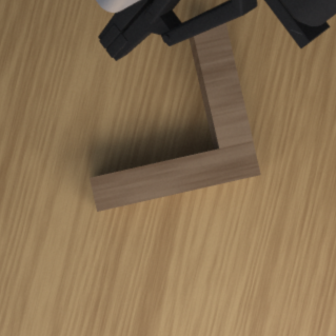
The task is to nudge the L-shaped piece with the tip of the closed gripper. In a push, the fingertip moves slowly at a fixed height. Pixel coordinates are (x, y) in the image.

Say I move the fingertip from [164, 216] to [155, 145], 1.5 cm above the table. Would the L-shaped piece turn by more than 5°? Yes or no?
Yes
